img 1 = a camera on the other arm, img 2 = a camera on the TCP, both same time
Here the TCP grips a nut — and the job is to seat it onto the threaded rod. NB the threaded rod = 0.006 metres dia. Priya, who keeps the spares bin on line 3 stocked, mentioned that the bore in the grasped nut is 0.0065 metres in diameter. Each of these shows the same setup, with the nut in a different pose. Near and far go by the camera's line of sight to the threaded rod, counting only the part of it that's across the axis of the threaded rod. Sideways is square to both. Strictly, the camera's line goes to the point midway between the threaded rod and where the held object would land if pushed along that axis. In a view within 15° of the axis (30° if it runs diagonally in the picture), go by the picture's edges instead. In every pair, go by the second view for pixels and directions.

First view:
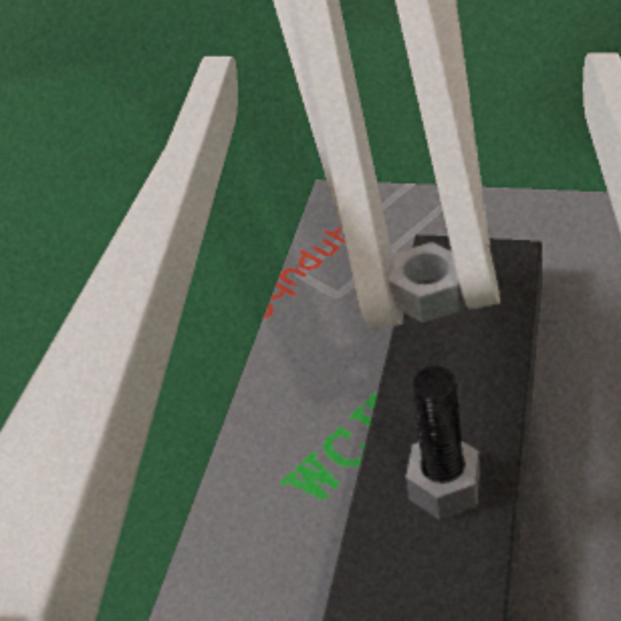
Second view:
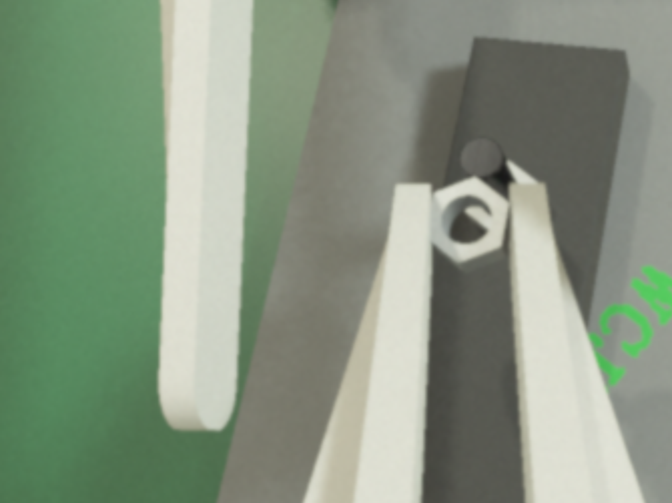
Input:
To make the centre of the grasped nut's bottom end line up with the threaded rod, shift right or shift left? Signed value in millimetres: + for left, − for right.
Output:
-5.5
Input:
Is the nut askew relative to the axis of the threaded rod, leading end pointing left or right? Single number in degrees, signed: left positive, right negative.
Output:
0
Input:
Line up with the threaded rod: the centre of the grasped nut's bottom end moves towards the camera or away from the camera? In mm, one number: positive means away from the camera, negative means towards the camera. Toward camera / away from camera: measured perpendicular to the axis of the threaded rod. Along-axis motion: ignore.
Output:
10.3
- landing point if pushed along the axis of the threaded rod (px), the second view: (480, 241)

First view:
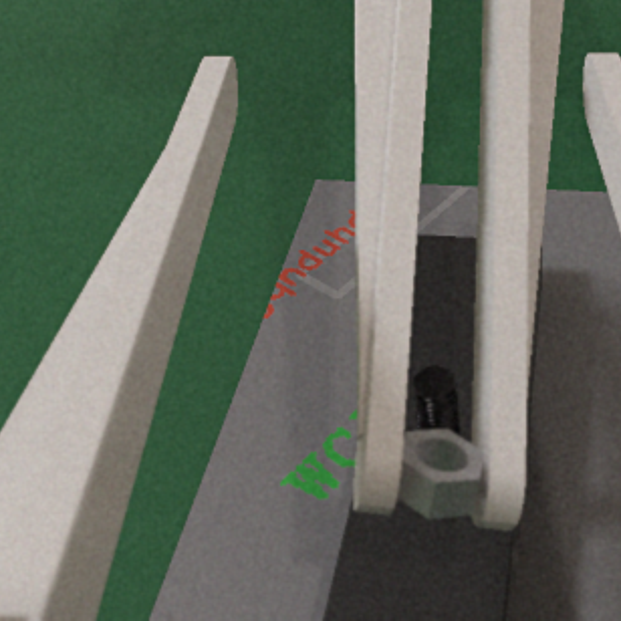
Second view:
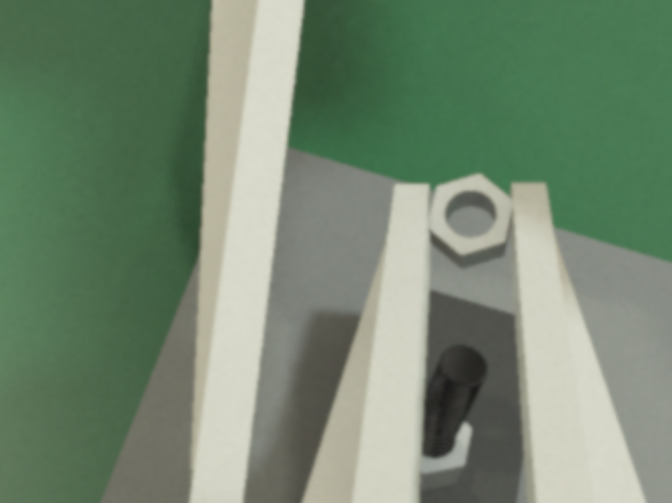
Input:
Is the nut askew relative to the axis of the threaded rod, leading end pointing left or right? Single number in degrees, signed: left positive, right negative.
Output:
-8
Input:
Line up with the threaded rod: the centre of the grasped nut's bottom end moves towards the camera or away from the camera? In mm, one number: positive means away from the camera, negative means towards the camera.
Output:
-18.0
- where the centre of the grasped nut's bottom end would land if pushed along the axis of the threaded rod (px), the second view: (466, 240)

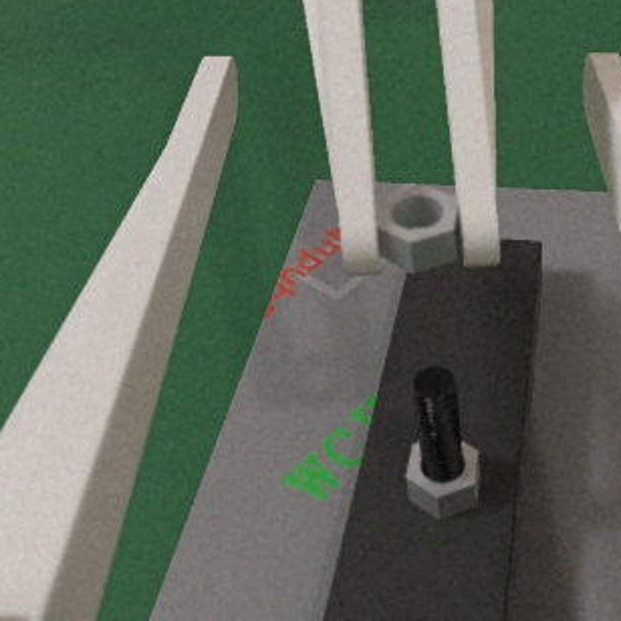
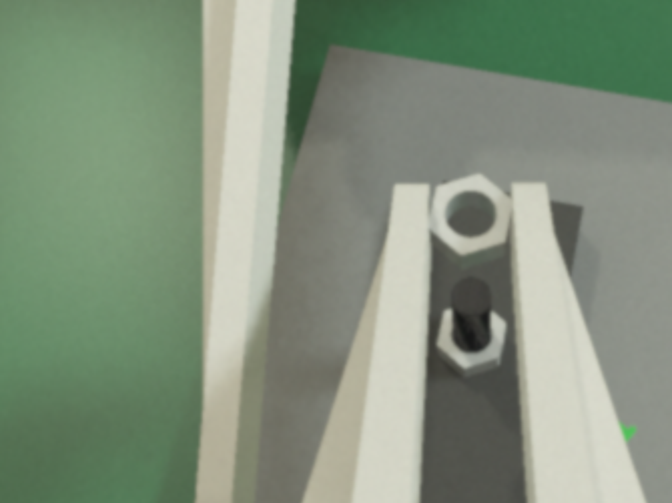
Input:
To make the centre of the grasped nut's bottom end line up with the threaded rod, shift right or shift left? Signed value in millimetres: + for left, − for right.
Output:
0.0
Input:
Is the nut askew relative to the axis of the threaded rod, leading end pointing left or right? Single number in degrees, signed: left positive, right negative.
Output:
0
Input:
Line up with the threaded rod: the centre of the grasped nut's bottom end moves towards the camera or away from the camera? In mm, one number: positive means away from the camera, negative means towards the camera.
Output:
0.0
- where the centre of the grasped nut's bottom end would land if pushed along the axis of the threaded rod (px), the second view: (471, 296)

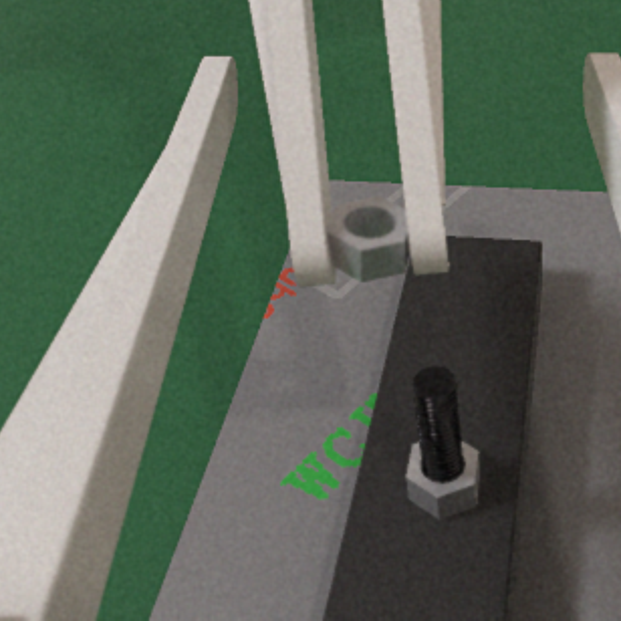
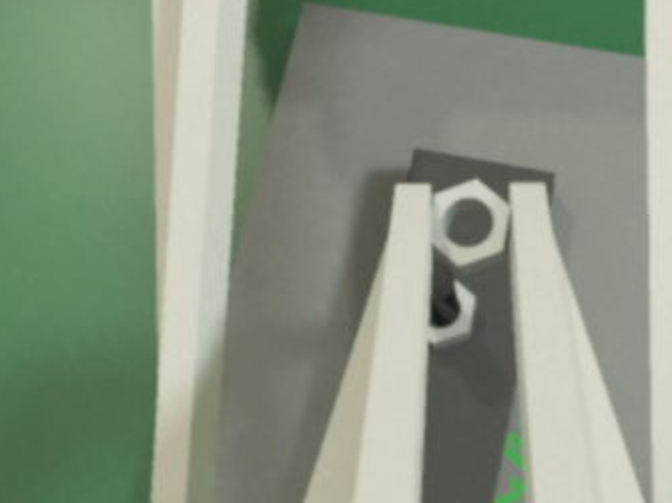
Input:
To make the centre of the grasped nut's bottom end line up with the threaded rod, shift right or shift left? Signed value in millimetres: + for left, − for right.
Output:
6.3
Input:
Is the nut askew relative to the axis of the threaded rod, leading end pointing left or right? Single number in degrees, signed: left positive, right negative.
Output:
-6
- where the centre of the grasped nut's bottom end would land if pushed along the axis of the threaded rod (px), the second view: (478, 279)

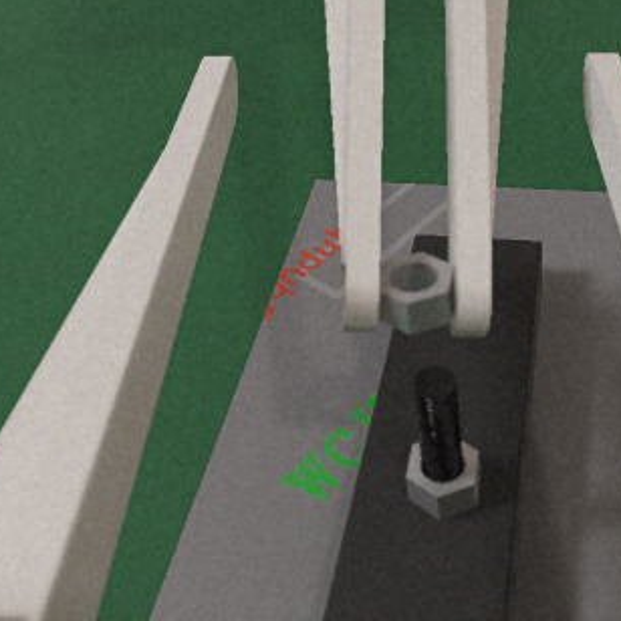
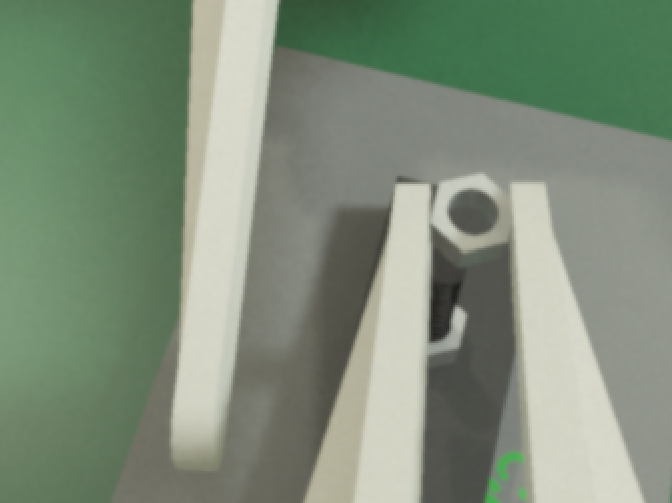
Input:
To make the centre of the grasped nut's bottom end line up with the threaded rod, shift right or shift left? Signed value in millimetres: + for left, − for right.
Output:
1.6
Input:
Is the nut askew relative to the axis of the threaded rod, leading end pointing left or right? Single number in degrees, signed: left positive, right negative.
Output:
2
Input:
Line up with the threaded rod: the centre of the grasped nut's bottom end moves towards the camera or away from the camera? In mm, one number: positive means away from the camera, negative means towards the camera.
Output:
1.2
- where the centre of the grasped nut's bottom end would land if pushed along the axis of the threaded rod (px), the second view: (454, 275)
